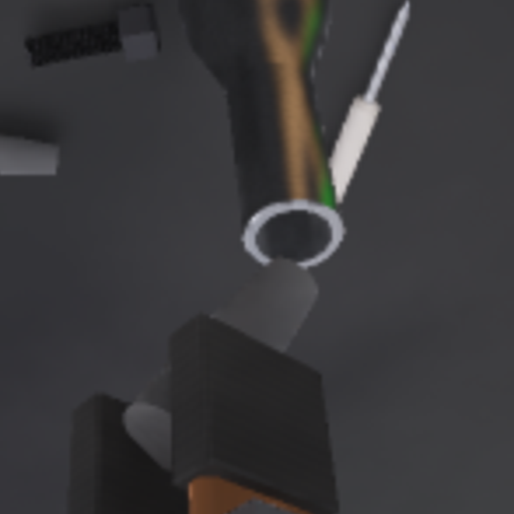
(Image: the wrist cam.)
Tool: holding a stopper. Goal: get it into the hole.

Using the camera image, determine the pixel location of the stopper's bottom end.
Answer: [290, 282]
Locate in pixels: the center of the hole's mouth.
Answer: [294, 237]
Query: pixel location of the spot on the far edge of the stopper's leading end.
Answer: [290, 305]
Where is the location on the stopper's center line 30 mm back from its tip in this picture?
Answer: [194, 403]
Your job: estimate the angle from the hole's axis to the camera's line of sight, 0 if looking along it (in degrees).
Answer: 47°
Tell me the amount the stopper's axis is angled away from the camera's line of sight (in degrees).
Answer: 48°
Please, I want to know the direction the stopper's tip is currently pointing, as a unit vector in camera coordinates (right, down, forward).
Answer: [0.54, -0.65, 0.53]
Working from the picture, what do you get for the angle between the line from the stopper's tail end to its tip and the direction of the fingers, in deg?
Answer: 35°
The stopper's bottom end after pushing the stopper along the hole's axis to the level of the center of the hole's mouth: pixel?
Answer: [282, 231]
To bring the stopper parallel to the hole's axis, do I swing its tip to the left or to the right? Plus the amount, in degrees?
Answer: left, 33°
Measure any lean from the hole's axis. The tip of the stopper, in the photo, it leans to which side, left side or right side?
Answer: right
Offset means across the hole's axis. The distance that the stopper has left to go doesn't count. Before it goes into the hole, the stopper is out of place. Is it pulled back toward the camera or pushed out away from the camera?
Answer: Pulled back
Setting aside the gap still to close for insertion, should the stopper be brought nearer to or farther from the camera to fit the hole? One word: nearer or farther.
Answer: farther
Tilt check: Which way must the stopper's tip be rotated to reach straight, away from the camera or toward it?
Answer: The tip must be rotated 12° toward the camera.
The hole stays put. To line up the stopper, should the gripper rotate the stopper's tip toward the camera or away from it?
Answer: Rotate the tip 12° toward the camera.
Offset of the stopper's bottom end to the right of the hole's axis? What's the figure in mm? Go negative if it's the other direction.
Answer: -1.8
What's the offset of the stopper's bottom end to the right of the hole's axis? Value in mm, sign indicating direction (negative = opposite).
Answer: -1.8
